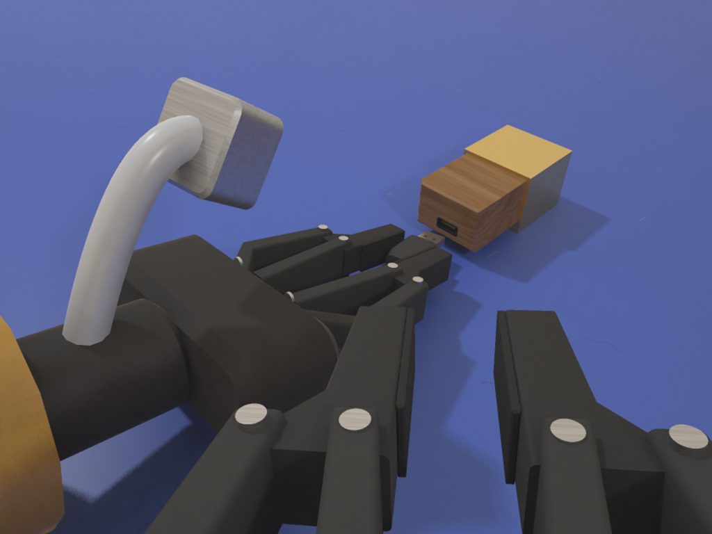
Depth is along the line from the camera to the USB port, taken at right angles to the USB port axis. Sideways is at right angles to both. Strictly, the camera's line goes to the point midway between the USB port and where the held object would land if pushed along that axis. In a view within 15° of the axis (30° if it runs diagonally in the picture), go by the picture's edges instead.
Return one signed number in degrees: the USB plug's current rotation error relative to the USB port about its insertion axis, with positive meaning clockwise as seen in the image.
-6
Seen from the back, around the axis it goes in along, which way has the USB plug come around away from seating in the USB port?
Counterclockwise
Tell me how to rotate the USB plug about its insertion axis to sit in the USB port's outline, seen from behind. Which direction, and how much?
Clockwise, 6 degrees
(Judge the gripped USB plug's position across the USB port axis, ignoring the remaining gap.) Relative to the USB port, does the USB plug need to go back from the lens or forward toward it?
Forward toward the lens, 3.5 mm.
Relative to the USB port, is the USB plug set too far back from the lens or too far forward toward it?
Too far back from the lens, 3.5 mm.
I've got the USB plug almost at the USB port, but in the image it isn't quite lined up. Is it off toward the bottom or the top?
bottom
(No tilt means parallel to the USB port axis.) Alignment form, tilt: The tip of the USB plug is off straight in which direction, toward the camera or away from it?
The tip is off straight by 8° away from the camera.
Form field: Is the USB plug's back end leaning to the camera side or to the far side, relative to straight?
The back end leans 8° to the camera side.
